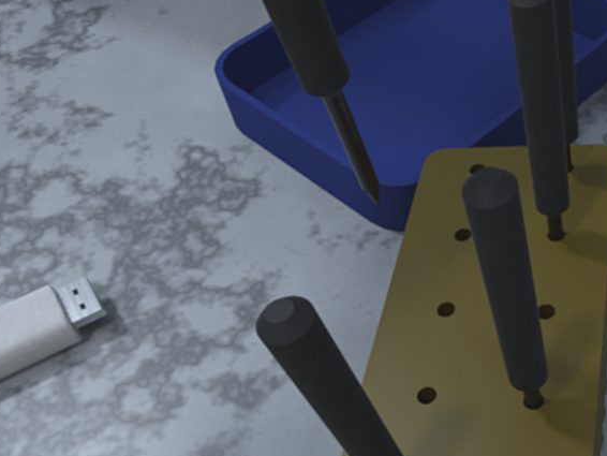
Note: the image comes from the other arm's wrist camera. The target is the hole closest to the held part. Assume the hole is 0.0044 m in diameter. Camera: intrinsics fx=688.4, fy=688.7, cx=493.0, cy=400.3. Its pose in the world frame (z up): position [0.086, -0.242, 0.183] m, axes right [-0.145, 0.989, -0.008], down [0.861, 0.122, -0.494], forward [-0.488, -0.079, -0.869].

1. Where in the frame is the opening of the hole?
[446, 309]
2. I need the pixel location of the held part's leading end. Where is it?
[378, 203]
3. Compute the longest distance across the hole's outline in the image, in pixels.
19
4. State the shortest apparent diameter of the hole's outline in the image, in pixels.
15
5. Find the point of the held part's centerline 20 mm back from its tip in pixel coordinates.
[344, 122]
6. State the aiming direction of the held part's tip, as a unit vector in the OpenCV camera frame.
[0.14, 0.43, 0.89]
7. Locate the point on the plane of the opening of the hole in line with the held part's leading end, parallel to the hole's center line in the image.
[419, 306]
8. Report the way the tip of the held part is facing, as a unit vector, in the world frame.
[-0.08, 0.12, -0.99]
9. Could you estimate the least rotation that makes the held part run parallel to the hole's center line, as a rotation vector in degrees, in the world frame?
[1, -5, -1]
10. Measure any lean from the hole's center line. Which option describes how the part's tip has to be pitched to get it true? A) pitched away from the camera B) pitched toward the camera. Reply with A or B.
B
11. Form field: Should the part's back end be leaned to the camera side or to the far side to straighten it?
The back end should be leaned 4.8° to the far side.
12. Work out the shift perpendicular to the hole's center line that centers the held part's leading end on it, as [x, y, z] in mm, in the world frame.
[0.6, 6.6, 1.0]
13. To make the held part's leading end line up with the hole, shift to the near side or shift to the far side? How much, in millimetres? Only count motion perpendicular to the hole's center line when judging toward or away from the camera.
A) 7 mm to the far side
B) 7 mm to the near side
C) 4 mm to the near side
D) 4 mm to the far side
C
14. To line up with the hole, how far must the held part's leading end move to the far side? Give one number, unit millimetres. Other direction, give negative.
-4
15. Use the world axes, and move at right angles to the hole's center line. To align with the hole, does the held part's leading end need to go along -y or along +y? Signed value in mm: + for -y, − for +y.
-7
